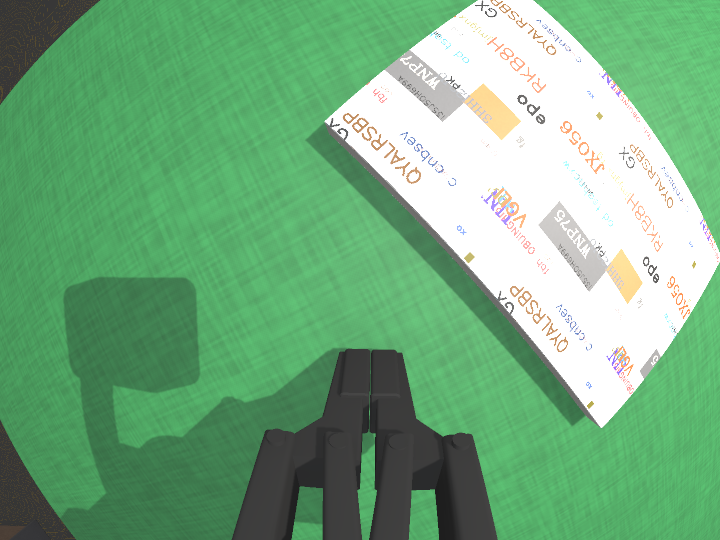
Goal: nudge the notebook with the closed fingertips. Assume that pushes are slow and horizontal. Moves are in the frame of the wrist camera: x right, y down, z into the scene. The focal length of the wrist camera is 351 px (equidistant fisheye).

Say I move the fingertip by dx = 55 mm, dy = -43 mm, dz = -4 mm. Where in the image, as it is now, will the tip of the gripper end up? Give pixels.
[529, 241]

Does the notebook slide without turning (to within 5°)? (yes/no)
yes

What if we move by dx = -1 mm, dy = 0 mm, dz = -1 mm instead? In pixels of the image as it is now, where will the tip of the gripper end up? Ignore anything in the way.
[366, 369]

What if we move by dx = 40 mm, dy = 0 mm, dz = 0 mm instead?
[483, 364]

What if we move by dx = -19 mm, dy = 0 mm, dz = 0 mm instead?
[315, 368]

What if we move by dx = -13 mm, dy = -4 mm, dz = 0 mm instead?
[330, 356]
